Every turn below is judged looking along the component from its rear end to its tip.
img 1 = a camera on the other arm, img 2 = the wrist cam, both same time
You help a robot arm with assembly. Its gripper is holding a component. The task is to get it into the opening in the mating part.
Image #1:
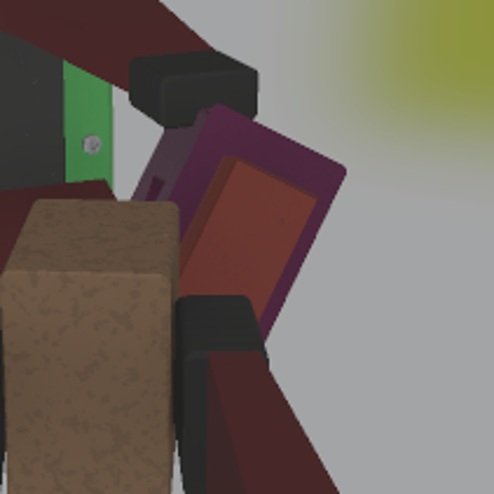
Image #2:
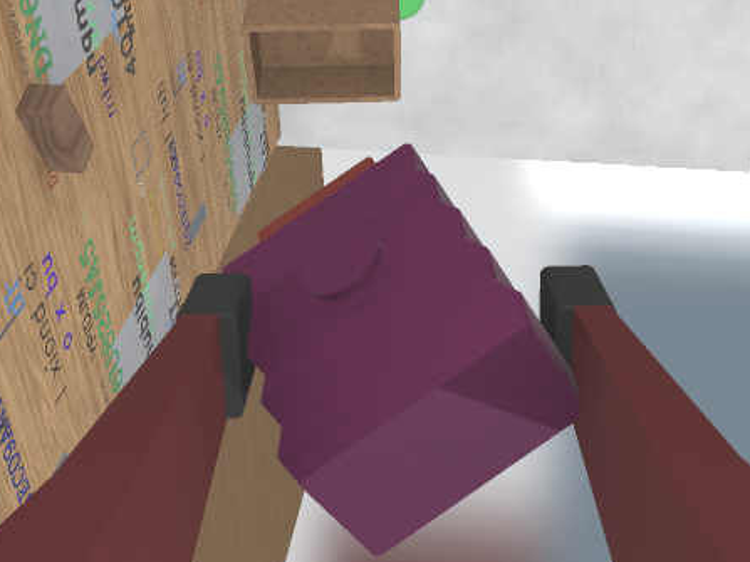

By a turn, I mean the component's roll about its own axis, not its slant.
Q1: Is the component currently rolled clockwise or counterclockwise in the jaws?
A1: counterclockwise
